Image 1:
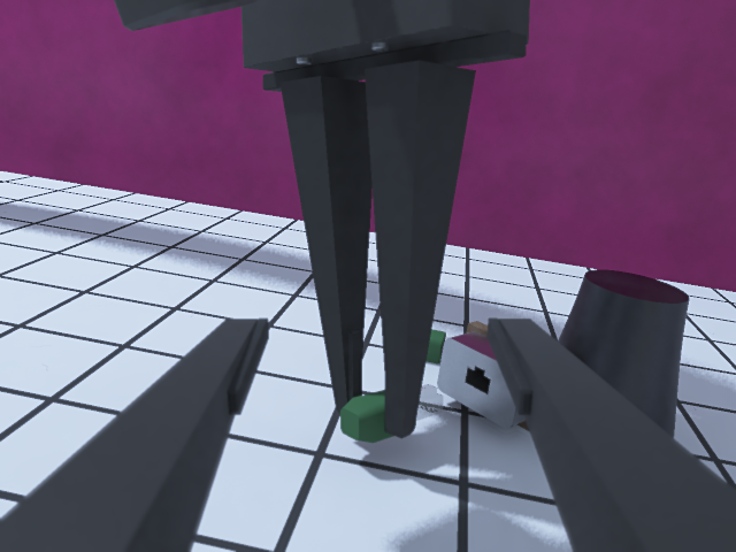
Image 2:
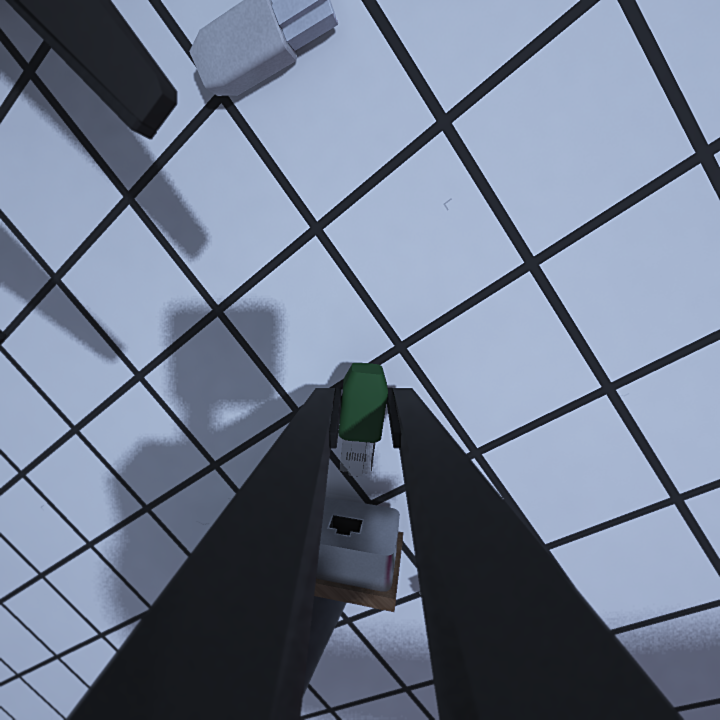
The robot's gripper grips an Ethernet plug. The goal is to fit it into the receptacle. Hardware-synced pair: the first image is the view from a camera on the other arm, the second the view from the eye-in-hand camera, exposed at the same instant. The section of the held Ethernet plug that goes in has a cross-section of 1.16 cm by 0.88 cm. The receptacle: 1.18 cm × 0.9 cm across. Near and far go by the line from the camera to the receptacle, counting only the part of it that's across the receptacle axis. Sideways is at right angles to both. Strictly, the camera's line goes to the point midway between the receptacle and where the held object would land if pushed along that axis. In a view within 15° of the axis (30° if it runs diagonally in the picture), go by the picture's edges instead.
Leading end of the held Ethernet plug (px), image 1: [432, 399]
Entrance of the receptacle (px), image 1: [477, 380]
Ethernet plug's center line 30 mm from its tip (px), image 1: [371, 417]
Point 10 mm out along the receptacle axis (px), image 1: [461, 386]
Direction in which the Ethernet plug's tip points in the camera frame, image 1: [0.77, -0.09, 0.63]
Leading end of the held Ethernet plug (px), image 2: [355, 467]
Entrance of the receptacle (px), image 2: [346, 523]
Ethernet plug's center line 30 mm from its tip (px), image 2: [364, 394]
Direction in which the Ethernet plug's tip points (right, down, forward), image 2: [-0.10, 0.93, 0.35]
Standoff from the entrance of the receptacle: 24 mm
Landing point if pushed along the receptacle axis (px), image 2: [353, 519]
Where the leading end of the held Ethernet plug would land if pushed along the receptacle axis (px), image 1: [471, 385]
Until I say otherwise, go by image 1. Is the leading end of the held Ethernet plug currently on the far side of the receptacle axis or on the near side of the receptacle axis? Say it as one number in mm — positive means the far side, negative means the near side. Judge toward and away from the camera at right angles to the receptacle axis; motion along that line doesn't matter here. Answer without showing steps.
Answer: 4
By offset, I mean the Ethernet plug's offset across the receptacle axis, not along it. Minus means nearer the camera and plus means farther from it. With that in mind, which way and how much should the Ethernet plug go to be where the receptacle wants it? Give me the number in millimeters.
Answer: -4 mm
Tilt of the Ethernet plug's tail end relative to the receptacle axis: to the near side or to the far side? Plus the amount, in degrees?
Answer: Far side, 2.8 degrees
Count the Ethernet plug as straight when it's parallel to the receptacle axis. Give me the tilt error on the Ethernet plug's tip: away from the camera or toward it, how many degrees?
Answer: Toward the camera, 2.8°
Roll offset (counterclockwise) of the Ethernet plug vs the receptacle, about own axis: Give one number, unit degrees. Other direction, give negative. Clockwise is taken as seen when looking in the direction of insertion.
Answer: 10.8
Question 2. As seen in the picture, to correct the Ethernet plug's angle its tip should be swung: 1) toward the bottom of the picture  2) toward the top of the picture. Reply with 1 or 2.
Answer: 2
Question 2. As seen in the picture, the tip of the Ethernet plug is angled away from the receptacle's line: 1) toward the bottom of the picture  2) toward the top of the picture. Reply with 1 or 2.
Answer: 1
